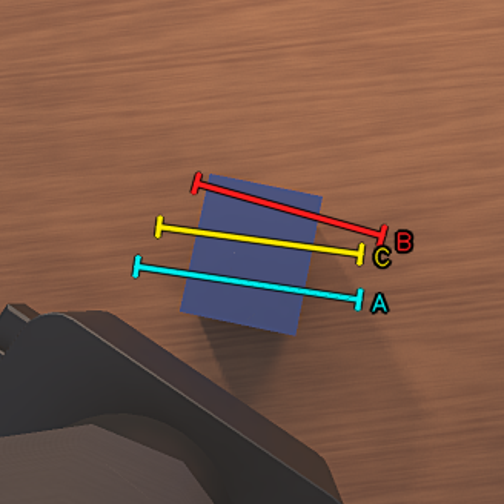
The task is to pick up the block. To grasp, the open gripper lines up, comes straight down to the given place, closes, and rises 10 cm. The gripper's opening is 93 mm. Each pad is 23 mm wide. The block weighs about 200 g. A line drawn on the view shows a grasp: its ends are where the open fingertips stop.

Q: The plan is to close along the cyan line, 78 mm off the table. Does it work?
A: No
